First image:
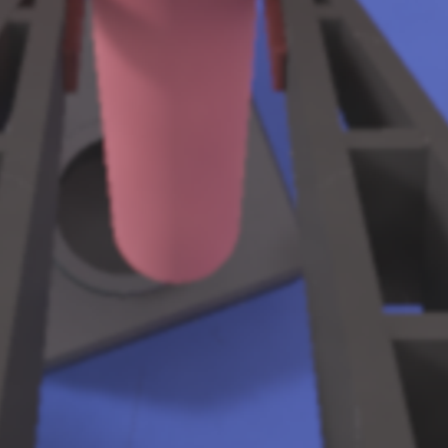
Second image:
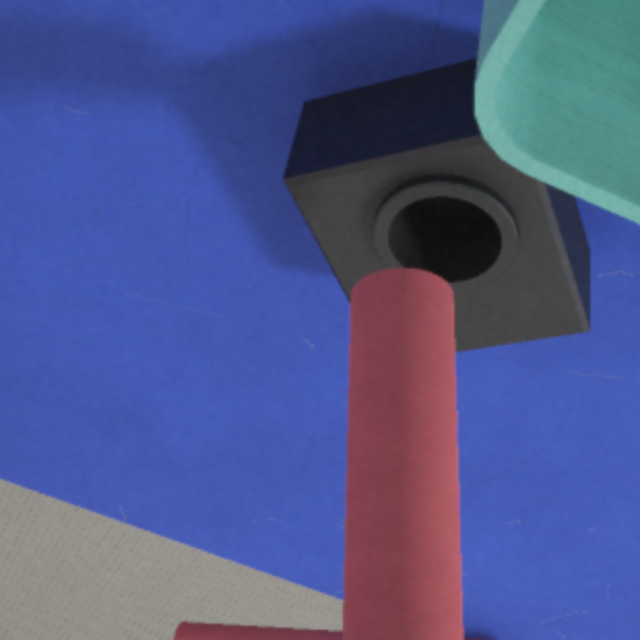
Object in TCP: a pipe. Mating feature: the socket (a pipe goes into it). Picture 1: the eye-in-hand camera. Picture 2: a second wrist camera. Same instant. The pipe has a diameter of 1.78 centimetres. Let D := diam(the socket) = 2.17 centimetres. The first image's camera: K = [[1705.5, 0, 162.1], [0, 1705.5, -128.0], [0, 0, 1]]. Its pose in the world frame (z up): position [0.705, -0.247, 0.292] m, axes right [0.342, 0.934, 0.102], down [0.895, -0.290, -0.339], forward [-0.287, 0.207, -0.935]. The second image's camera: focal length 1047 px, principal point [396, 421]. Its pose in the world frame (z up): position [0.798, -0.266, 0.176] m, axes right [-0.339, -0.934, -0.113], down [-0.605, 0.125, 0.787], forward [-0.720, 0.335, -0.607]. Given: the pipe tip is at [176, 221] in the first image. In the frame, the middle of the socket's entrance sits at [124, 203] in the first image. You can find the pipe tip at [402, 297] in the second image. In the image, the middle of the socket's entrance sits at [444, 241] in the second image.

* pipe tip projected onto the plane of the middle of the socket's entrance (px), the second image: [414, 215]
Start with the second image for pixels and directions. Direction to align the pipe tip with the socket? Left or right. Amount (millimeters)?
6.2 mm right
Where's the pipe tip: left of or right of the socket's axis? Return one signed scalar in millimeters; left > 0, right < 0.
6.2
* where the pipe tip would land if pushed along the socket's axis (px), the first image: [161, 241]
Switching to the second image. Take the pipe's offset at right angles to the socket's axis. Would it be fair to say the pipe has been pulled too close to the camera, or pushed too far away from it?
pulled
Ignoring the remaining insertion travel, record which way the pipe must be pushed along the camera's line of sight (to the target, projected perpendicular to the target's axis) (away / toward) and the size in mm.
Away, 5.2 mm
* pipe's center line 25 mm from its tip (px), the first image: [175, 156]
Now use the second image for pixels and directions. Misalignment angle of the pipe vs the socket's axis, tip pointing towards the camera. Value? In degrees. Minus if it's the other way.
10
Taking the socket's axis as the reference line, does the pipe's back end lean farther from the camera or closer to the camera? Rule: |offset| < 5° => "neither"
farther
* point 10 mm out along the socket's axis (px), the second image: [440, 278]
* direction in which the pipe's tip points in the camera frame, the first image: [0.01, 0.51, 0.86]
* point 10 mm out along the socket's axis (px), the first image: [129, 193]
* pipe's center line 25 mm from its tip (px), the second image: [402, 427]
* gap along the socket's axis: 21.2 mm
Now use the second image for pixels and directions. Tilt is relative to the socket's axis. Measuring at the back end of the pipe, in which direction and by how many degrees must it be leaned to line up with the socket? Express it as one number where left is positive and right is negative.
+7°
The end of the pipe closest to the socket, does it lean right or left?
It leans left.
